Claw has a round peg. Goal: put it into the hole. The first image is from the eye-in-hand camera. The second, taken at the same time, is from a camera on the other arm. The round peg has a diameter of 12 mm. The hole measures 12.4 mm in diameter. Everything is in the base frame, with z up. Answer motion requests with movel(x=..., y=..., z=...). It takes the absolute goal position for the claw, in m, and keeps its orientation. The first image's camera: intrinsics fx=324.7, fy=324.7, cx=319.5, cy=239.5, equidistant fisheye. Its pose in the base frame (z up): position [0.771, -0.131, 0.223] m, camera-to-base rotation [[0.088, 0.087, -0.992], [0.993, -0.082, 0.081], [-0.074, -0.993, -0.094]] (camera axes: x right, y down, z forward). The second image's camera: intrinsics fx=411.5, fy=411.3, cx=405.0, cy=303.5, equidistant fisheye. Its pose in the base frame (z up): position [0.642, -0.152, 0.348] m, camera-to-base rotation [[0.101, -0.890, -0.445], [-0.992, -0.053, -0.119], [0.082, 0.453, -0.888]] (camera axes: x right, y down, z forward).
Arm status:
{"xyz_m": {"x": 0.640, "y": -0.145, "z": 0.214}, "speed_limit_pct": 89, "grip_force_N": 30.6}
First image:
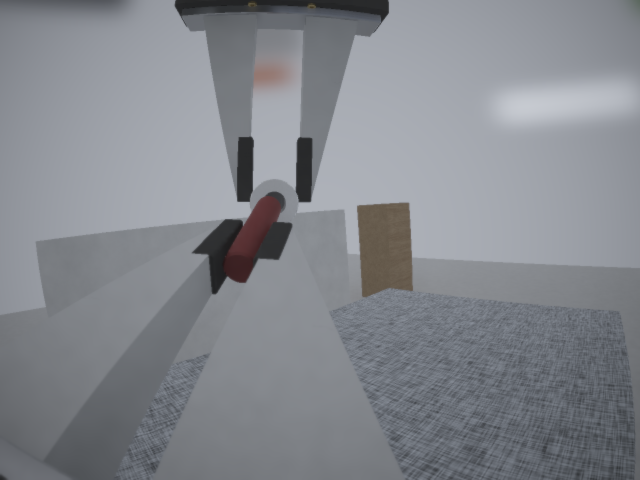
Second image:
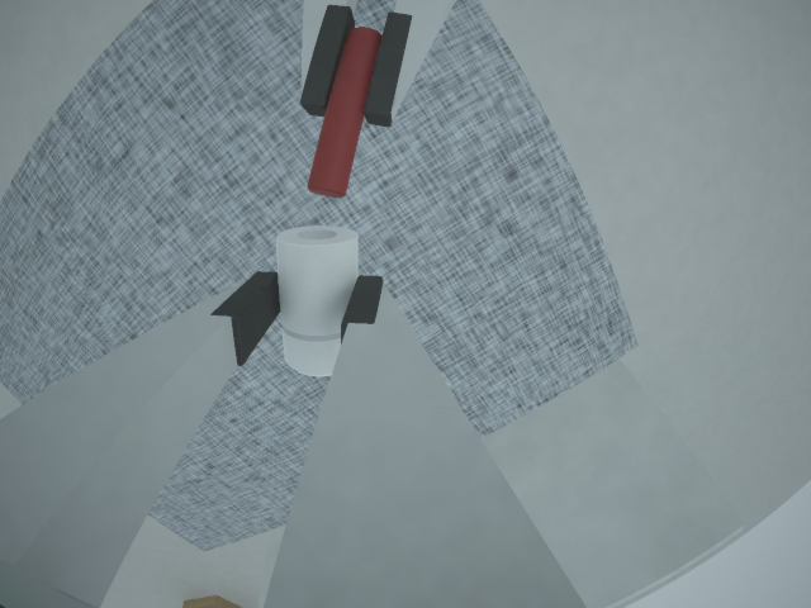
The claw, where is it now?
{"x": 0.640, "y": -0.145, "z": 0.214}

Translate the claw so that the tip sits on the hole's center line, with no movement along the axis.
movel(x=0.640, y=-0.142, z=0.215)
